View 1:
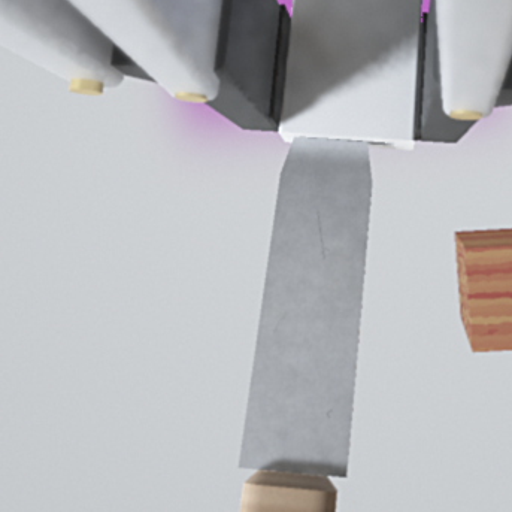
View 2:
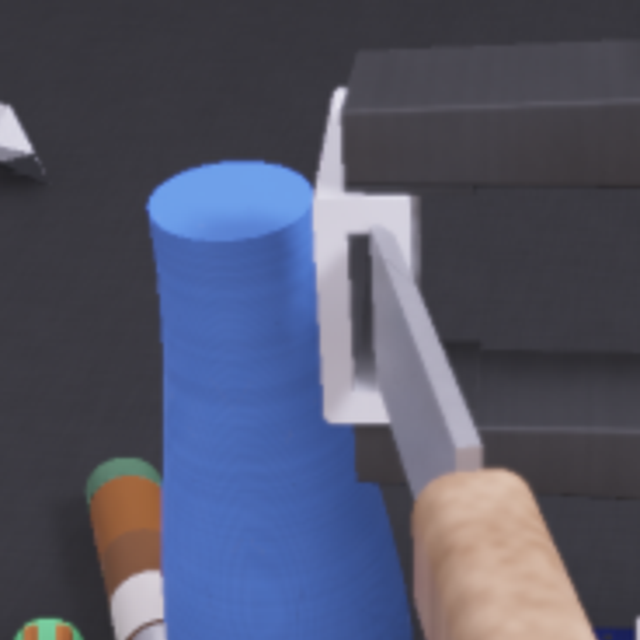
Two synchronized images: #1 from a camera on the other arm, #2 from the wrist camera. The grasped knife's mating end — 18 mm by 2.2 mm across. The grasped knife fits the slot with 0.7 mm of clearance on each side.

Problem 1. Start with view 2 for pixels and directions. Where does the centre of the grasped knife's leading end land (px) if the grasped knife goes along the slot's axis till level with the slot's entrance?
(377, 288)
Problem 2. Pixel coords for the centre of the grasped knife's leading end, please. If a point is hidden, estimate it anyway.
(377, 289)
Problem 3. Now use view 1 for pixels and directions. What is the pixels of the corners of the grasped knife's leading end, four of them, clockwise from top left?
(294, 136), (367, 142), (367, 144), (294, 138)
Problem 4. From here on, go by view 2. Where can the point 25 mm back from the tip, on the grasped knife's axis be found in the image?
(410, 380)
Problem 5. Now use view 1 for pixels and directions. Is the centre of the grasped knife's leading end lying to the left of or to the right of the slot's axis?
Left
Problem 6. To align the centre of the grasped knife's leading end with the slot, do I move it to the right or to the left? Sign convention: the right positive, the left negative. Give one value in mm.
3.4
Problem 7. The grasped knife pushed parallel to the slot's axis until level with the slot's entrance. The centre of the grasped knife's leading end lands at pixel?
(331, 138)
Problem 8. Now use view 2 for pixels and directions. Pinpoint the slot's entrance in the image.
(365, 315)
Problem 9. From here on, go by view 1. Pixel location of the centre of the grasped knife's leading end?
(330, 140)
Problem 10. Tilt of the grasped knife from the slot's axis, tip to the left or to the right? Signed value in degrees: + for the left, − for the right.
-1.4
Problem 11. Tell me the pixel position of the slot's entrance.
(347, 141)
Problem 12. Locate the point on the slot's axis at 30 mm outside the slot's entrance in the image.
(335, 296)
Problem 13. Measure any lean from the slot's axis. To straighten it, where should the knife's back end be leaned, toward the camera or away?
It should be leaned away from the camera.
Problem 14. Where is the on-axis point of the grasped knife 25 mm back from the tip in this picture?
(316, 266)
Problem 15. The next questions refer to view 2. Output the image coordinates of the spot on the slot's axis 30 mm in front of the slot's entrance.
(352, 434)
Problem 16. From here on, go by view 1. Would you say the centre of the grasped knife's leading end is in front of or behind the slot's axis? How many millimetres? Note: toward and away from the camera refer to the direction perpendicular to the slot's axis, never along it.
1.2 mm in front
